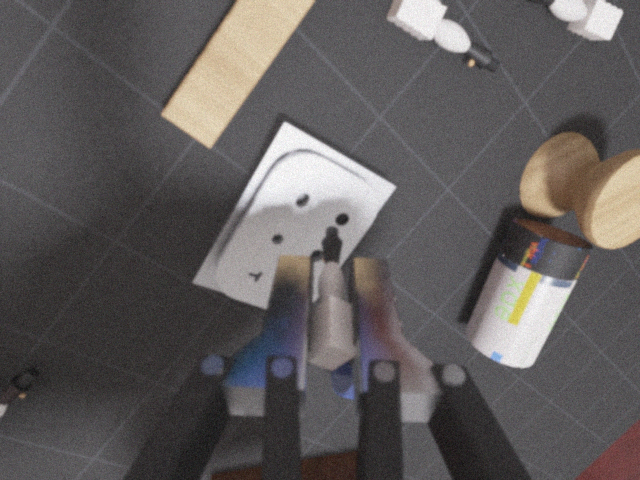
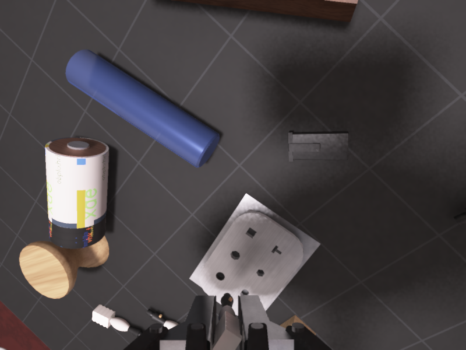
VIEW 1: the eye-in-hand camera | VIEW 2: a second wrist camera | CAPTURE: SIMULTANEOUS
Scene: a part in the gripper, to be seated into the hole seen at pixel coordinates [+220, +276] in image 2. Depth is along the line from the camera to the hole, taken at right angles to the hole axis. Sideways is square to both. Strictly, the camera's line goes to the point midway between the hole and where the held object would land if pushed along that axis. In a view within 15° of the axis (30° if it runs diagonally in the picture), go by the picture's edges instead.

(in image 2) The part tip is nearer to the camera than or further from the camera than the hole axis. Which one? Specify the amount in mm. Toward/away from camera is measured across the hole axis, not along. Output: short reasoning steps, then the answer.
Image 2: tip at (227, 296), hole at (220, 276)
Image 1: tip at (332, 230), hole at (342, 219)
Let g be the gap along the axis, d the offset away from image 2's camera, and s the offset to the right in image 2
s ≈ 8.3 mm
In image 2 it looks 7.4 mm out along the axis: 0.58 g + 0.81 d - 0.03 s = 7.4
In image 1 it looks 1.3 mm out along the axis: 0.55 g - 0.51 d - 0.66 s = 1.3
Solving: g = 12.7 mm, d = 0.4 mm
Final answer: 0.4 mm further

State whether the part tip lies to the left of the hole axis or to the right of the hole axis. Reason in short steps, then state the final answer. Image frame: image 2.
Tip at (227, 296), hole at (220, 276)
Gap along the axis ≈ 12.6 mm
Pushed straight in, it lands at (232, 283)
Its miss has a component of 14.2 px to the right
Scale that way ≈ 1.71 px/mm
Offset = 14.2 / 1.71 = 8.3 mm
Final answer: right

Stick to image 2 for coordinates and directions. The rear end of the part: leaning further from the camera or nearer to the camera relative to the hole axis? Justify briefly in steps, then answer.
Tip at (227, 296)
30 mm back along its center line: (227, 323)
If it were straight, that would be at (210, 336)
The difference has a component of 16.5 px nearer to the camera
At about 1.79 px/mm, that's 16.5 / 1.79 = 9.2 mm
Its rear end leans asin(9.2 / 30) = 18° that way, so its tip points further from the camera
Final answer: nearer

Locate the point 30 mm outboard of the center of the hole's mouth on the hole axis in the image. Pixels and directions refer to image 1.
(370, 266)

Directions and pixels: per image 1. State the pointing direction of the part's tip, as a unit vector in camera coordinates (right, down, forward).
[0.03, -0.70, 0.71]

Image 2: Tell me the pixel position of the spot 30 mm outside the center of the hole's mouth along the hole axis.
(203, 309)

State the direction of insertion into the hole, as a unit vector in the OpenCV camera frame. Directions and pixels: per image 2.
[0.25, -0.21, 0.94]

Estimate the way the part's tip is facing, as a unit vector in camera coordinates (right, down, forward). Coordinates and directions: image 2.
[-0.01, 0.01, 1.00]

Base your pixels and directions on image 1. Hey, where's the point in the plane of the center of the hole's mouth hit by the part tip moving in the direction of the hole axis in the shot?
(322, 212)

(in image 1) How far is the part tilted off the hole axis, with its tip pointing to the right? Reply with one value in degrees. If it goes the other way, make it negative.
19

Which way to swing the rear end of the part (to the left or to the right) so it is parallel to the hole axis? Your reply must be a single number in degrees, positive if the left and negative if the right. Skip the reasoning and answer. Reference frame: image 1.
-19
